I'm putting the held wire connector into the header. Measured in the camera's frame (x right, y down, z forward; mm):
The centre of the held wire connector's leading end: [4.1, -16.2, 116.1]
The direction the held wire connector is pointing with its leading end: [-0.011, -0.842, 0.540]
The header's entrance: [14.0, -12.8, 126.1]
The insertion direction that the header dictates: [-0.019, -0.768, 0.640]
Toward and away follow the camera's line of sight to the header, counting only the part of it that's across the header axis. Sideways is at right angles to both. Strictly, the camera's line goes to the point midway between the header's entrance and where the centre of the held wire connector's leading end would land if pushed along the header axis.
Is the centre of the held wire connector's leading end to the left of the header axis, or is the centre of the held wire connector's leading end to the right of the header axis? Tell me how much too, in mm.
8.6 mm left
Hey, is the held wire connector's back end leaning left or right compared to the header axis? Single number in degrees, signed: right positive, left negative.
-1.3
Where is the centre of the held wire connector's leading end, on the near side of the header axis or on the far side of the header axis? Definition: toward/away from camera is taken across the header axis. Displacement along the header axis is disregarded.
near side
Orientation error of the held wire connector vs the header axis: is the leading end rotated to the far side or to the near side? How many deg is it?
7.0 degrees to the near side
